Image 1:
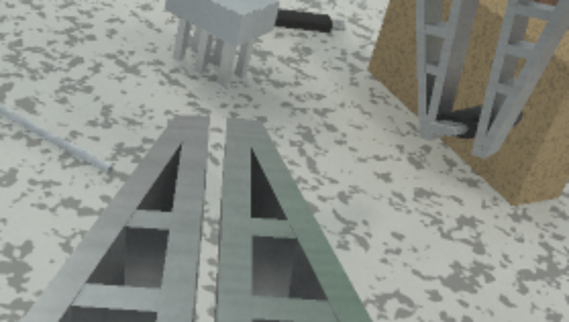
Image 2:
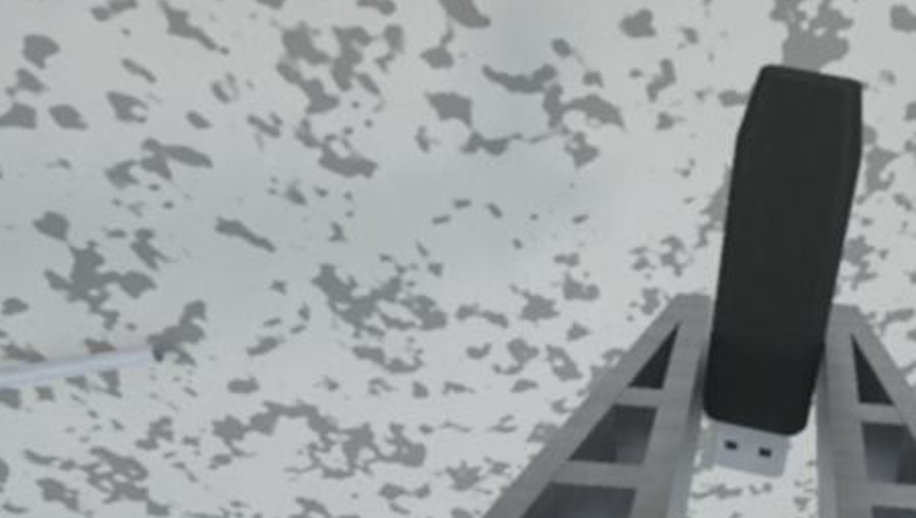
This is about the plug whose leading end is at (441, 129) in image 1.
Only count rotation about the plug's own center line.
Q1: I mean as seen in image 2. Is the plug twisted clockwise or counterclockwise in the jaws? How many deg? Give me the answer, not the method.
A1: Clockwise, 7°
